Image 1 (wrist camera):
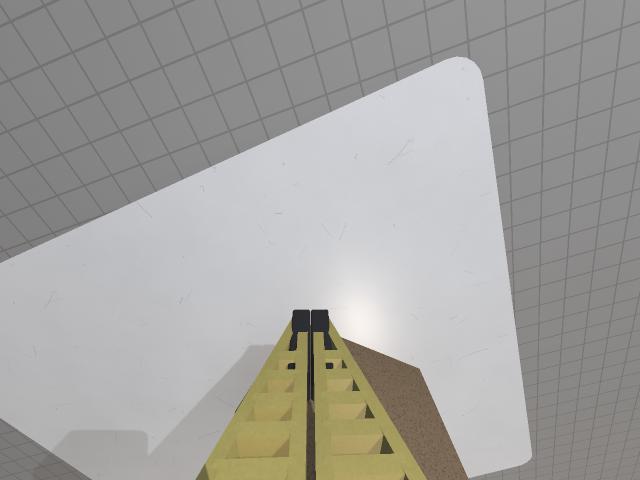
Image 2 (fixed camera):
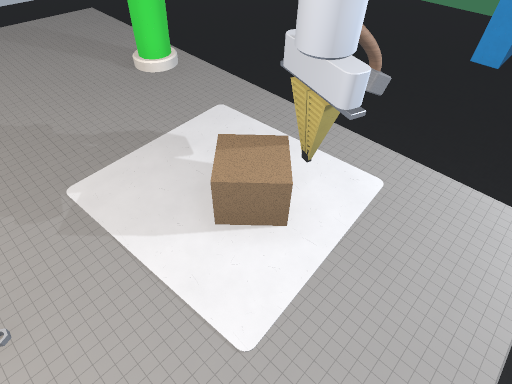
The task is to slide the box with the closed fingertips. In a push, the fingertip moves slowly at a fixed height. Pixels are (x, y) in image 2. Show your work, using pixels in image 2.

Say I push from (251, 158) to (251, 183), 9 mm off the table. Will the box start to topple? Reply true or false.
Center of mass: (252, 179)
The push is 9 mm up, and the edge of the base is 42 mm past the center of mass.
Tipping takes table friction over about 4.7, and most tables have less.
Answer: false
